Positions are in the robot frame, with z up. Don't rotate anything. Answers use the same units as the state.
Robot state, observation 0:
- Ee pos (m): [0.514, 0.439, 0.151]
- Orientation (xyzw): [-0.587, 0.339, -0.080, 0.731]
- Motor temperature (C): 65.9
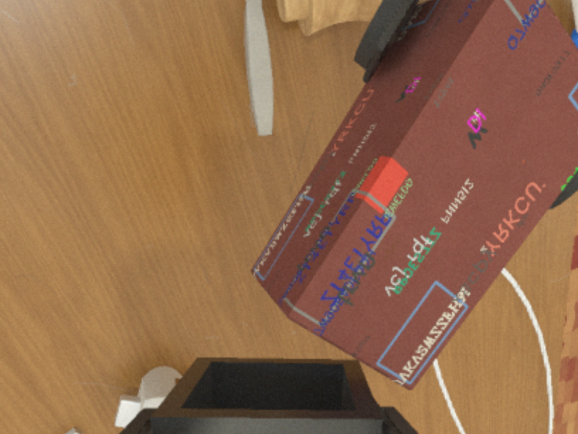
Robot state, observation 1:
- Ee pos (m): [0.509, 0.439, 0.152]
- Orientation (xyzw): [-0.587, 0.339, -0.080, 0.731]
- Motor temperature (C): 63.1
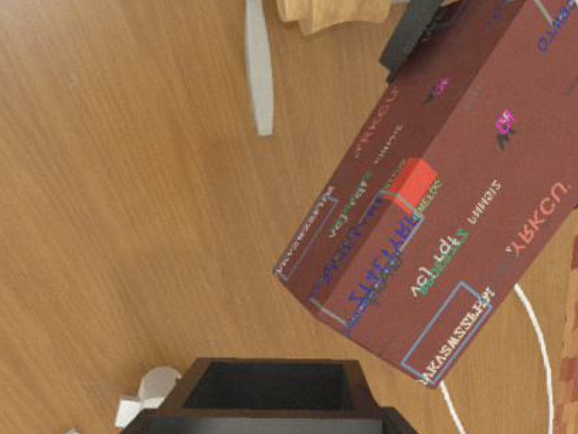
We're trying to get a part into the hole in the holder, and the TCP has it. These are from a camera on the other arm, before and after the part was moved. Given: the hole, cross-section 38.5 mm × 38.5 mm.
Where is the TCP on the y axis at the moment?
0.439 m
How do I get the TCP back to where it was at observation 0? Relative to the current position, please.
[0.005, 0.000, -0.001]
